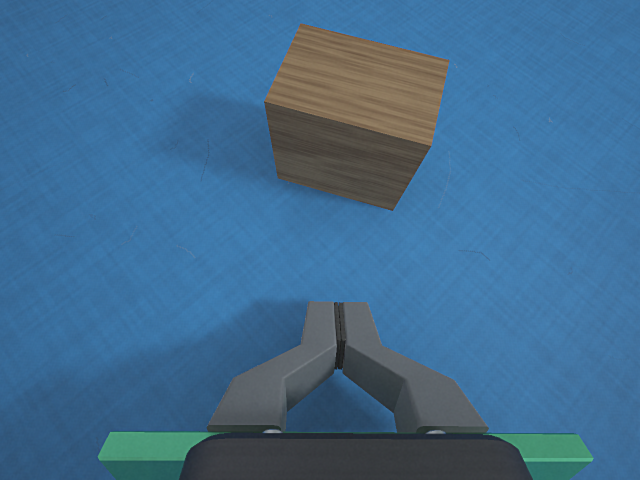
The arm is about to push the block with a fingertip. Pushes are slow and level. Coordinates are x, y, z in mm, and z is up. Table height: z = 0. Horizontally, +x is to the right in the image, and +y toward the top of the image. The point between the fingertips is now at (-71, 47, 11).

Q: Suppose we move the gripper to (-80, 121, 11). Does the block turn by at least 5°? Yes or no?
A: Yes
